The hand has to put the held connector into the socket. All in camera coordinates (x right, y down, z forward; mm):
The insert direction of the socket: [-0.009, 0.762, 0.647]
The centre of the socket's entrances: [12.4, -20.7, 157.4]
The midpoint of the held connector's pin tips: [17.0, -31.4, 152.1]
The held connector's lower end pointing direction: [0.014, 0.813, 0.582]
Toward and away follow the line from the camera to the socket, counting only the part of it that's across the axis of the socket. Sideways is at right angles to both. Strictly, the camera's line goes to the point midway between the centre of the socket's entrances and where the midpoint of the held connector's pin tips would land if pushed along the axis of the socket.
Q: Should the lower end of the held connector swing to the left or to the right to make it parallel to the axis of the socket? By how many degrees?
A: 1.9° left

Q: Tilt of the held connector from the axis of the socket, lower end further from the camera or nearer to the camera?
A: nearer

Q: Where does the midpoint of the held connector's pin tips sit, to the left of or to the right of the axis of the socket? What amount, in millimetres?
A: 4 mm right

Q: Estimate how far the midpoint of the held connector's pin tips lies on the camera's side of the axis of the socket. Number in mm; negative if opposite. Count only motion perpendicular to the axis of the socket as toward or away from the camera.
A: -3
